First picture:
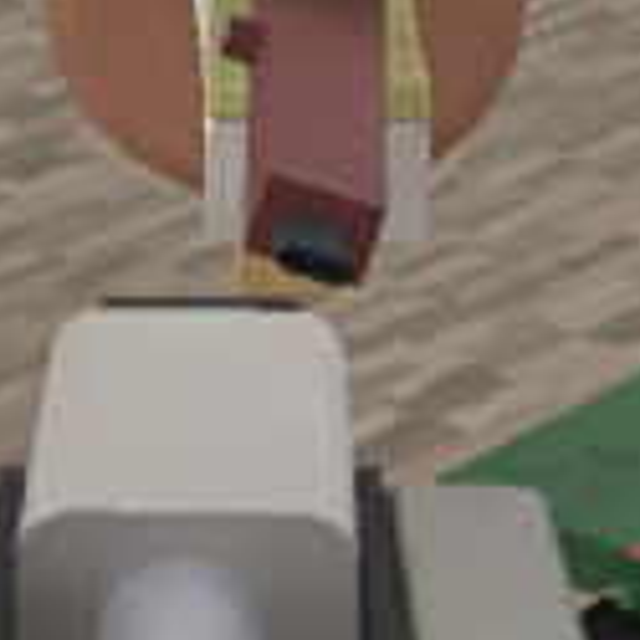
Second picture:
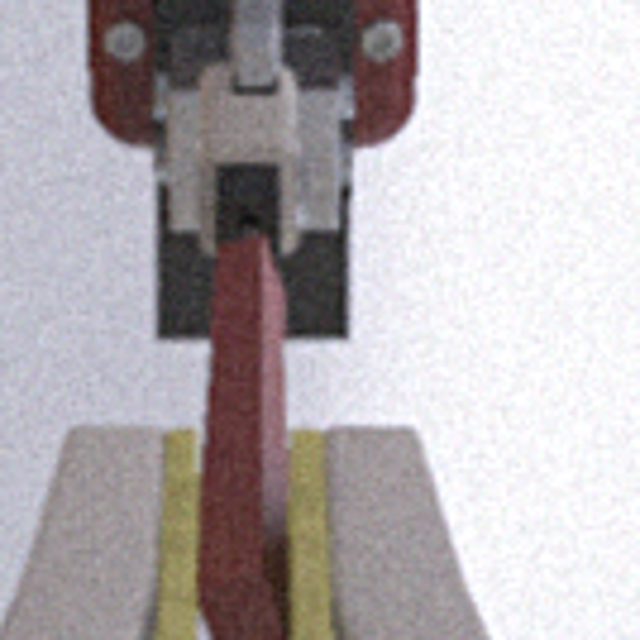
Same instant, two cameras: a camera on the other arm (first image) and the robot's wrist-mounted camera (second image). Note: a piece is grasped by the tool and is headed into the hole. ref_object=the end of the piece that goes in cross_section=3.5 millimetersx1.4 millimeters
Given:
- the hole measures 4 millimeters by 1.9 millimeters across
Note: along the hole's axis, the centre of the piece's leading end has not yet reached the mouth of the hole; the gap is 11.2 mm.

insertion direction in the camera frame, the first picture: [-0.02, 0.18, -0.98]
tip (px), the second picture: (251, 243)
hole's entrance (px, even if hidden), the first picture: (200, 365)
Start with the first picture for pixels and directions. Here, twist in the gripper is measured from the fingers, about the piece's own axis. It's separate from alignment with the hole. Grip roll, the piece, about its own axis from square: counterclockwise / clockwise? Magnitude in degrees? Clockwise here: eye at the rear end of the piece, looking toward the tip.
counterclockwise, 17.5 degrees
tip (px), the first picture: (314, 265)
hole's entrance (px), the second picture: (248, 231)
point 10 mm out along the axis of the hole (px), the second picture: (248, 286)
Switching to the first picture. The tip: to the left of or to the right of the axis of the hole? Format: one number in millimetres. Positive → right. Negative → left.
4.7
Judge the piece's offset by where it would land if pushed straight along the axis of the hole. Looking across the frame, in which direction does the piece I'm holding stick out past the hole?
To the right.
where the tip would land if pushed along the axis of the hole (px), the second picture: (250, 183)
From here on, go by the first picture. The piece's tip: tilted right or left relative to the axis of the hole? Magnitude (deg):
left, 1.2 degrees
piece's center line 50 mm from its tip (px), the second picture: (243, 576)
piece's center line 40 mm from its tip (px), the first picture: (317, 33)
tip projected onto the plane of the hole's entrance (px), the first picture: (319, 361)
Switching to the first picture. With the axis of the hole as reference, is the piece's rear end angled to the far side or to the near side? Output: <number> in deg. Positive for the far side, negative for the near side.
0.8
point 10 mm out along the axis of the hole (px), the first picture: (205, 279)
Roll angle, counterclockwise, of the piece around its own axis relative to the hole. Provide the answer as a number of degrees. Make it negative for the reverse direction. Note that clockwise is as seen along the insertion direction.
17.5
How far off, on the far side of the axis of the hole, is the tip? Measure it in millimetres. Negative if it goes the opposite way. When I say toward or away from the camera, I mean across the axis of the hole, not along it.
-0.2
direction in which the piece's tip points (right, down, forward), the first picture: [-0.05, 0.16, -0.99]
